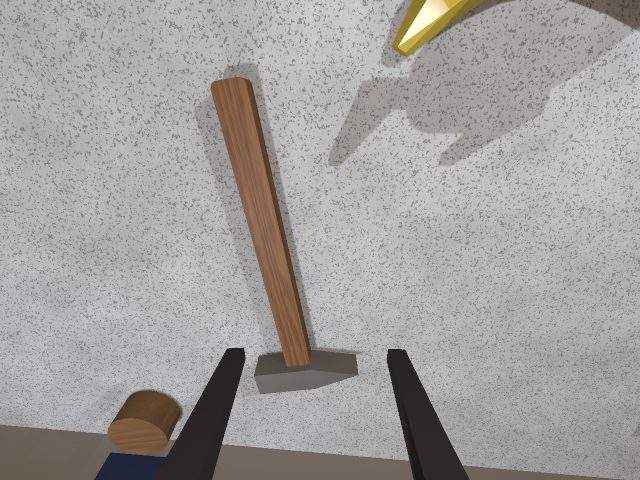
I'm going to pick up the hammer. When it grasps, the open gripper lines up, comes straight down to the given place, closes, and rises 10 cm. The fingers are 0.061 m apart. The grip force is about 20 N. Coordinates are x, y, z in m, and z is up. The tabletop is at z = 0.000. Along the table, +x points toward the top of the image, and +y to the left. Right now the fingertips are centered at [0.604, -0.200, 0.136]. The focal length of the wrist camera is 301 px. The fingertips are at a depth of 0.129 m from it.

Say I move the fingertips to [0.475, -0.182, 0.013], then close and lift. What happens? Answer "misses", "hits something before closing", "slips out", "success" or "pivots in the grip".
success

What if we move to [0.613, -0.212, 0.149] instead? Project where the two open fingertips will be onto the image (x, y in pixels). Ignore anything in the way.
[265, 362] and [427, 363]

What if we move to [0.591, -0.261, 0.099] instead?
[373, 321] and [482, 321]

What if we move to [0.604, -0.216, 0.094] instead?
[290, 295] and [401, 296]

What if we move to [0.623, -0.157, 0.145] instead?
[121, 331] and [282, 332]

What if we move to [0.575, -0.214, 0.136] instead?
[282, 400] and [412, 401]

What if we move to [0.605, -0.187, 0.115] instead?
[228, 319] and [352, 320]

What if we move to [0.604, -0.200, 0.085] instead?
[265, 285] and [370, 286]

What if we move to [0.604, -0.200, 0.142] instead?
[241, 364] and [390, 365]
